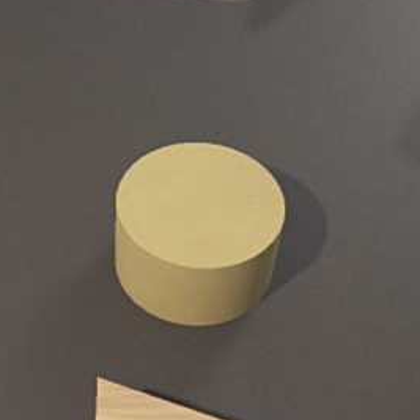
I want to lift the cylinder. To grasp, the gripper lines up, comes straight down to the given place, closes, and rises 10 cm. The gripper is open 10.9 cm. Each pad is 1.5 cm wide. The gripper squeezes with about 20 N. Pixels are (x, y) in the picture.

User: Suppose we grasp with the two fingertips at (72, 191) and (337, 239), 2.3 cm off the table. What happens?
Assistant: It's held firmly, and lifts cleanly.
